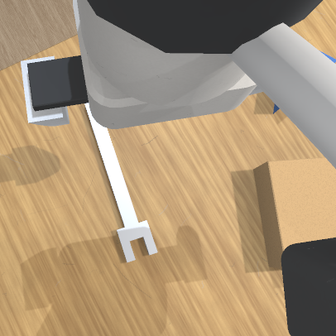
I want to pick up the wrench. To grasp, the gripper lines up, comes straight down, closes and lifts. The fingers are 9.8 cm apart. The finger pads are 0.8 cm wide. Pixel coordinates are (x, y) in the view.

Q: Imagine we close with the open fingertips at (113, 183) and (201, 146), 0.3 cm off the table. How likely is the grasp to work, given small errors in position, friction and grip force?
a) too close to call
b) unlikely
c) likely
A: b
